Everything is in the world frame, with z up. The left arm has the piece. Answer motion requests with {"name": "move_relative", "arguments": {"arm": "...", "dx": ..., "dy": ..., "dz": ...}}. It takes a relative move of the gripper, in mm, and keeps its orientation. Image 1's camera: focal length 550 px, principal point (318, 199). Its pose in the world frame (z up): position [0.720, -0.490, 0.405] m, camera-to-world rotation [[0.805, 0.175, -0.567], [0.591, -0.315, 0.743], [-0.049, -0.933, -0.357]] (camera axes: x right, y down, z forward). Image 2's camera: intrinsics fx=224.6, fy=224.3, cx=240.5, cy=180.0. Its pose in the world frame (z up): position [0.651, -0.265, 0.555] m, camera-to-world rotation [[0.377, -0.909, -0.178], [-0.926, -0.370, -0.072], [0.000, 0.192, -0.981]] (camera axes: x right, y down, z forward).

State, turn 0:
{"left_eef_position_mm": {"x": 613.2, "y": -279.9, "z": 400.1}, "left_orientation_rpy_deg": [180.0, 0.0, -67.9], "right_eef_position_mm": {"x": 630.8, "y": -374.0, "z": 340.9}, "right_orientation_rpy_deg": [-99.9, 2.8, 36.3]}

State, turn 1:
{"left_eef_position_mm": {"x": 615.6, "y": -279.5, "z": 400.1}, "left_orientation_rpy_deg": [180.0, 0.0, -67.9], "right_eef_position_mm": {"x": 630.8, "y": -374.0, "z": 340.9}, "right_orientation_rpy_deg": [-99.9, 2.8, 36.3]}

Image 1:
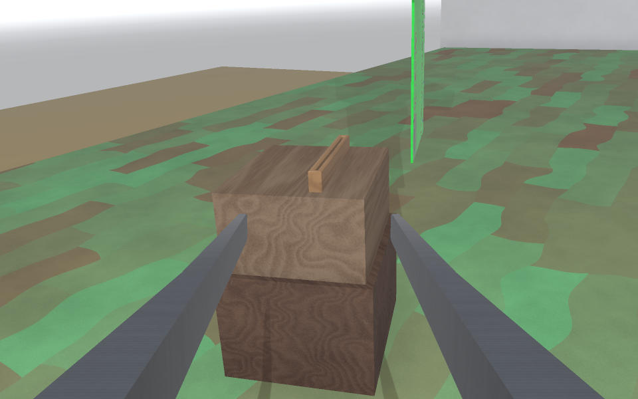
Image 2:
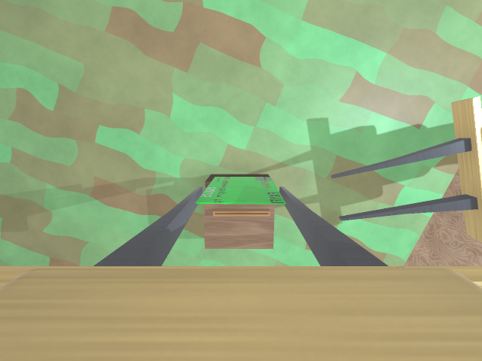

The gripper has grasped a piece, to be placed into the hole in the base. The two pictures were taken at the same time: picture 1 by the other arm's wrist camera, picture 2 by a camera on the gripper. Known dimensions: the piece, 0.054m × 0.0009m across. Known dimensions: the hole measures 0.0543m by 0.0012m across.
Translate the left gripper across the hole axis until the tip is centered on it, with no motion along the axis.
{"name": "move_relative", "arguments": {"arm": "left", "dx": -36.5, "dy": -13.5, "dz": 0.0}}
